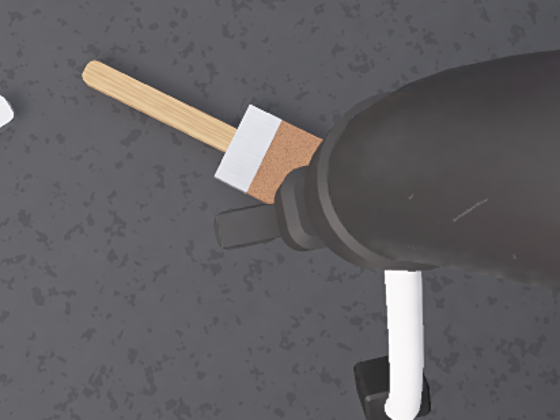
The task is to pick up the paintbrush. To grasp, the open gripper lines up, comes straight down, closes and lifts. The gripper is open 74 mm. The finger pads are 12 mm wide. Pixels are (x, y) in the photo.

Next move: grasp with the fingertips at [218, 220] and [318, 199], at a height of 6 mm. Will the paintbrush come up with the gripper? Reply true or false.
false
